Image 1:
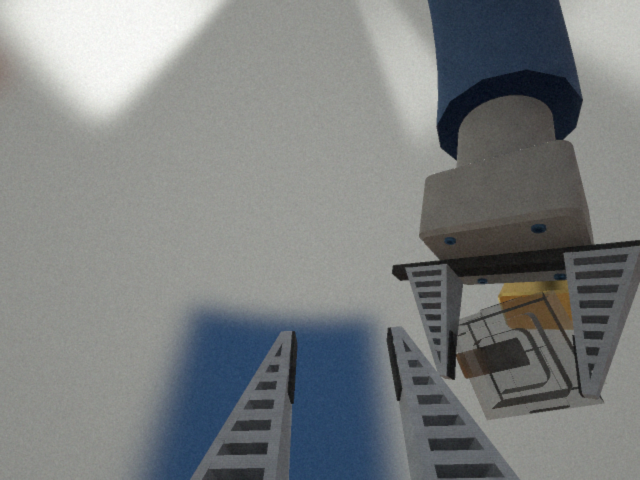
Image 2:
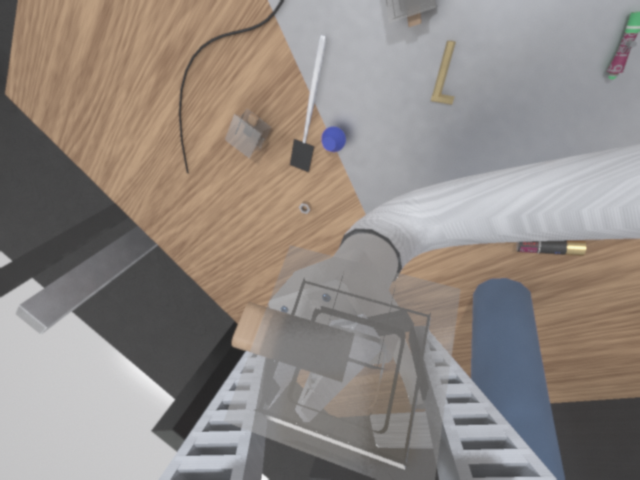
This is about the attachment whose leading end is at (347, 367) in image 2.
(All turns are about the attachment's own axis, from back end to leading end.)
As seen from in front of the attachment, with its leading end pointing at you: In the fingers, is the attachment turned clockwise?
No

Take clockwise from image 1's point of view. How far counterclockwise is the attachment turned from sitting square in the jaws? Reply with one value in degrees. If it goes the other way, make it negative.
+19

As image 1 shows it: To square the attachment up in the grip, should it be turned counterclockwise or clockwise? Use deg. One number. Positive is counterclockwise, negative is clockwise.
-19
